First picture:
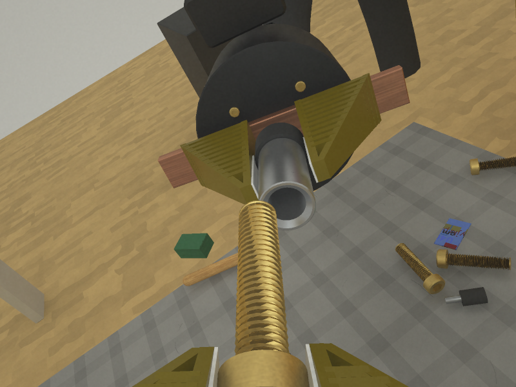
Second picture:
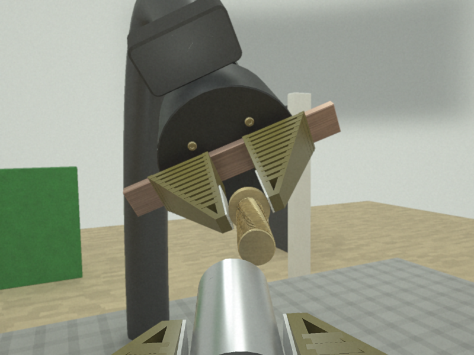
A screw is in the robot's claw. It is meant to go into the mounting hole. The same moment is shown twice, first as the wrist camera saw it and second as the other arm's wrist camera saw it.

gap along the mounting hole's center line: 10.8 mm

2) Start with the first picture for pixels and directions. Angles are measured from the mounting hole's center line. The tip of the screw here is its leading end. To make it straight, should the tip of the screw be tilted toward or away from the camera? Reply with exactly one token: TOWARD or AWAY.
AWAY
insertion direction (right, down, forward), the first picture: [0.00, -0.50, 0.87]
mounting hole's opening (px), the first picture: [287, 207]
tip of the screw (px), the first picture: [257, 214]
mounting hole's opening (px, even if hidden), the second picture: [233, 290]
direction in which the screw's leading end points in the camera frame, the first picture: [-0.02, -0.59, 0.81]
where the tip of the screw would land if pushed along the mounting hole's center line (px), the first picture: [257, 197]
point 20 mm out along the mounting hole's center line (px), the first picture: [291, 242]
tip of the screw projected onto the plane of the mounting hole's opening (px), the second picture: [260, 264]
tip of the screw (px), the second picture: [256, 247]

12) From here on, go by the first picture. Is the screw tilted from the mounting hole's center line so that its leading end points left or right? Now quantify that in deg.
left, 1 degree
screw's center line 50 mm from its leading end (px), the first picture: [262, 363]
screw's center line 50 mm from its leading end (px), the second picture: [249, 211]

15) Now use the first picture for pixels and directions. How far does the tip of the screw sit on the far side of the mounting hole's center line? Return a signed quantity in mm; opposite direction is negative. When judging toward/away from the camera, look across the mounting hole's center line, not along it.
-4.7

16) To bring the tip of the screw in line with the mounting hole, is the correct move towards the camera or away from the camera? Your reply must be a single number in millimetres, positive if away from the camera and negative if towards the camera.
4.7
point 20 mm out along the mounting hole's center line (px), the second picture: [231, 258]
